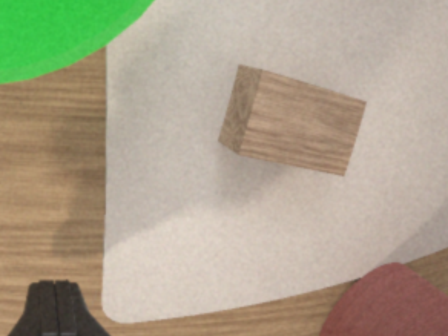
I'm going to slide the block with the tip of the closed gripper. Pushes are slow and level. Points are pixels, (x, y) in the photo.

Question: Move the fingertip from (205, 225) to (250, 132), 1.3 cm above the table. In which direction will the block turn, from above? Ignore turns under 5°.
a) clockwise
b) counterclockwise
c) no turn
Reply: a
